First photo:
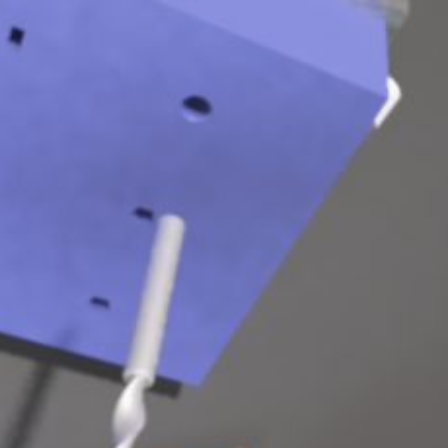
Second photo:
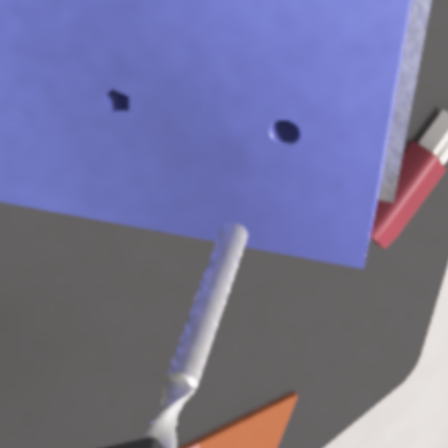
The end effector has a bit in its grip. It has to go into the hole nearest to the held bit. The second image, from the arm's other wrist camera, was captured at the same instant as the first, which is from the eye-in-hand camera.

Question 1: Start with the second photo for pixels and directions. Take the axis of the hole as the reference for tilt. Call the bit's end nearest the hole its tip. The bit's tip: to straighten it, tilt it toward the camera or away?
Toward, by 2°.
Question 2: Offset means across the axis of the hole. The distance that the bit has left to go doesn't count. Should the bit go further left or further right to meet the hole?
right
